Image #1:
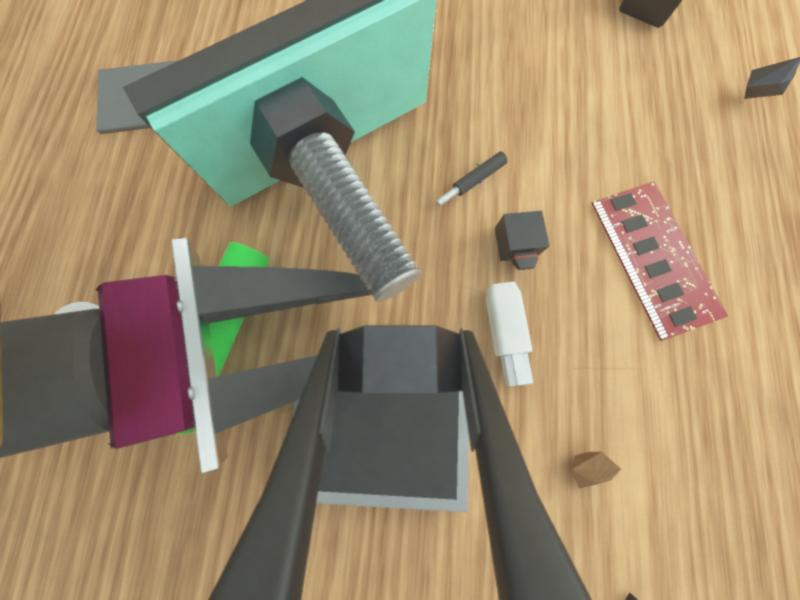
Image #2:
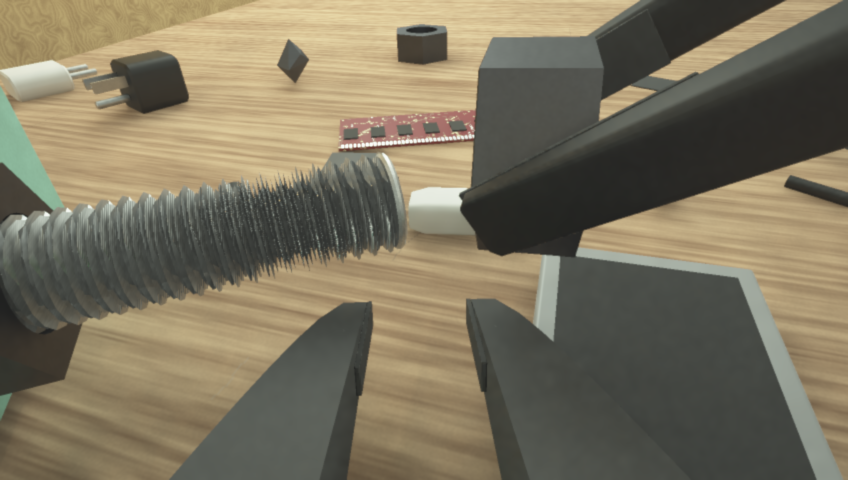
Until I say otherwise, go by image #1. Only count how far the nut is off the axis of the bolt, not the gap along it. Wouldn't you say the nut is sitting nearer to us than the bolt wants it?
Yes

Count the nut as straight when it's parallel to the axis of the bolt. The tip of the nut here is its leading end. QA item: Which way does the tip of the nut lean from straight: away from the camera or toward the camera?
The tip leans 5° away from the camera.

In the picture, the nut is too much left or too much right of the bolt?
Too much left

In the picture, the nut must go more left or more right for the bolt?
More right

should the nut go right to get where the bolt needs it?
yes

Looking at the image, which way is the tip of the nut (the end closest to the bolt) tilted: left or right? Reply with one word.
right
